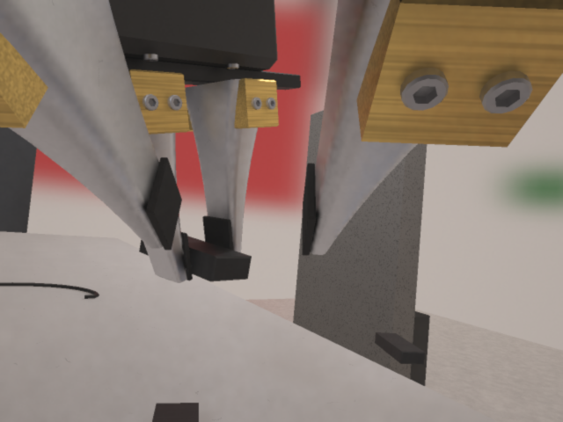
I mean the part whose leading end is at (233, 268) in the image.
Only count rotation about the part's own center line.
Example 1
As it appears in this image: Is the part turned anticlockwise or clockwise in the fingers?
clockwise
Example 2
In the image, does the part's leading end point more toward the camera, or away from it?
toward
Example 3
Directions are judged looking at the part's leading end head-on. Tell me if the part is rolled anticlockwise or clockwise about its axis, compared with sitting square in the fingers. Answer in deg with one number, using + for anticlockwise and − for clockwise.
-17
